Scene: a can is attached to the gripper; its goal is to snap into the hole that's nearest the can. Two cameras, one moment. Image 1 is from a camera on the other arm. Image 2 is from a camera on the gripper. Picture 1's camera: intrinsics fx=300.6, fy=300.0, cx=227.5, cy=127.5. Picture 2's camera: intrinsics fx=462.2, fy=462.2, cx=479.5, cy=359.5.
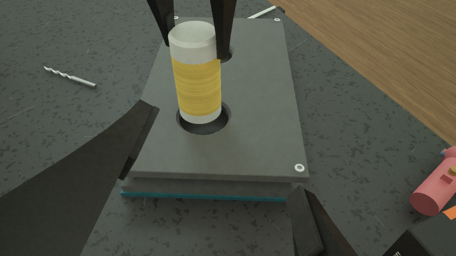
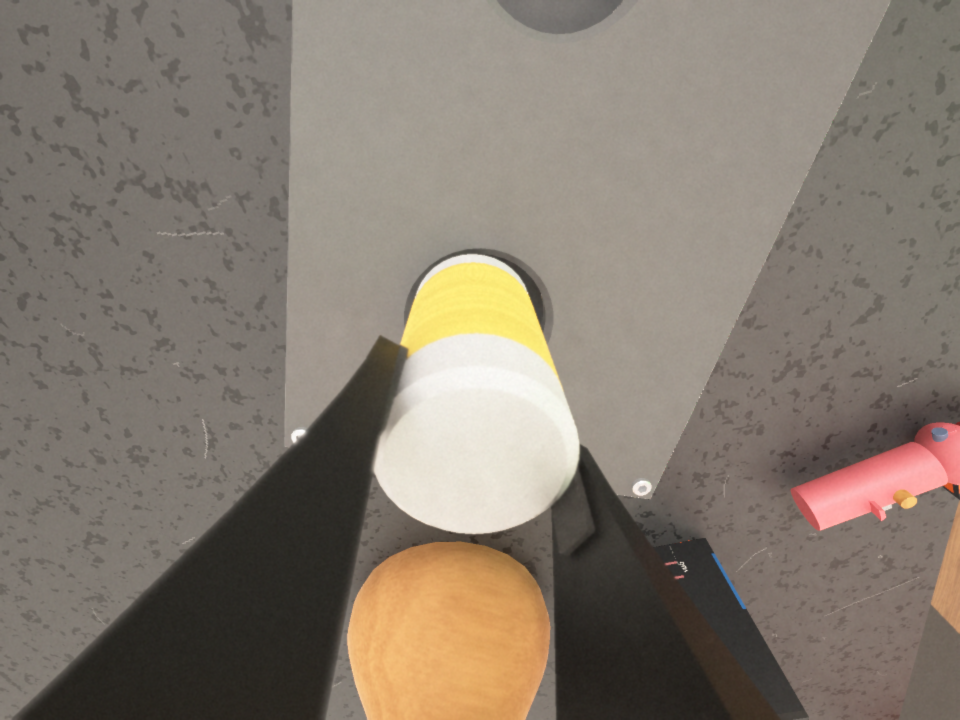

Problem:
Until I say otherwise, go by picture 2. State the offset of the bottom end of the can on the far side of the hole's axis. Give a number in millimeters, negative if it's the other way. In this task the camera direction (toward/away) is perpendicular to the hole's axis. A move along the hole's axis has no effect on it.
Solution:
-4.0
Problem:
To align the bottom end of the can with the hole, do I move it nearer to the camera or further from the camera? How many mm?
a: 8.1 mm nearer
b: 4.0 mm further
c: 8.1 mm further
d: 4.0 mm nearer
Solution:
b
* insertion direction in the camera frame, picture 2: [-0.02, -0.45, 0.89]
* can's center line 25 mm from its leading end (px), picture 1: (198, 83)
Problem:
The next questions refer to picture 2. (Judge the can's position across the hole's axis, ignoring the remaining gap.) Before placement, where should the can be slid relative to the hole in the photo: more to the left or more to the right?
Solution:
It should be slid more to the right.
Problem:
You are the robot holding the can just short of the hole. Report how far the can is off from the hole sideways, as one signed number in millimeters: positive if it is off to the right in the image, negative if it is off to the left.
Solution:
-1.6 mm
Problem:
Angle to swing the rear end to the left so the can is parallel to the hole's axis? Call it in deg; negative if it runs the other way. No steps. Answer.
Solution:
0
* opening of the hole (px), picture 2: (478, 323)
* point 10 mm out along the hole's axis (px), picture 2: (479, 338)
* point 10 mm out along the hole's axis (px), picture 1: (202, 104)
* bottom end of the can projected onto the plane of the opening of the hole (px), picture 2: (472, 309)
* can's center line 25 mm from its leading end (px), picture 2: (473, 351)
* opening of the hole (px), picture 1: (203, 115)
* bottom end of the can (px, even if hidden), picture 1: (200, 111)
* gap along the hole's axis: 0.2 mm
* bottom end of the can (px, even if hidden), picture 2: (472, 309)
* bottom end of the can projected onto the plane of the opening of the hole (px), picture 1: (200, 111)
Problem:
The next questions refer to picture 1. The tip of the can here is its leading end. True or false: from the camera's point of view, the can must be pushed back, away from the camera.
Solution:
False
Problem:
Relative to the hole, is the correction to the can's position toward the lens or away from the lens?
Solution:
Toward the lens
